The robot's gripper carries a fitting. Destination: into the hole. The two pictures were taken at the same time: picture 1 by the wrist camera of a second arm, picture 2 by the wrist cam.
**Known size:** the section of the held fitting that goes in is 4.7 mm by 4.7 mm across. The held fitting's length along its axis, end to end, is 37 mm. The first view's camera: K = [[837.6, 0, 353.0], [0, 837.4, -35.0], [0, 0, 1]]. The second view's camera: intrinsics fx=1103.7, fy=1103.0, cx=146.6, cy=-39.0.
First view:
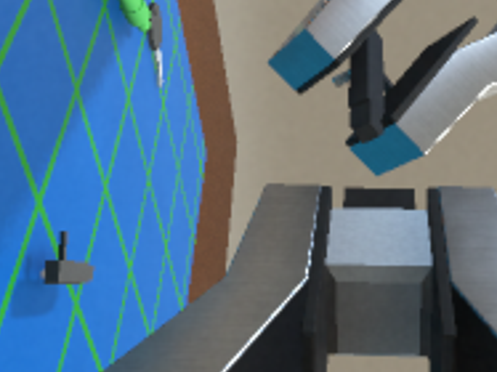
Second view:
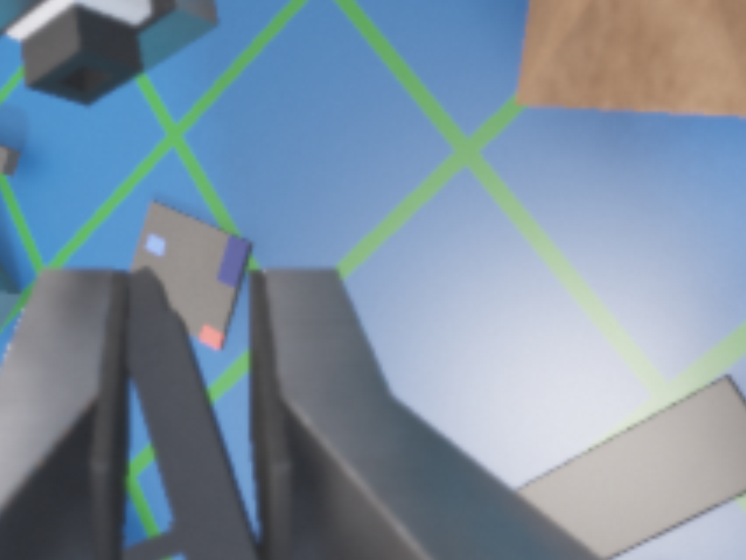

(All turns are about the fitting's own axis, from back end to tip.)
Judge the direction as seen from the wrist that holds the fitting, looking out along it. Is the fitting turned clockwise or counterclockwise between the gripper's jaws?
Counterclockwise
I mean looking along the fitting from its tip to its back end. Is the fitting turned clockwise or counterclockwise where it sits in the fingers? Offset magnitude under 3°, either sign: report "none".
Clockwise
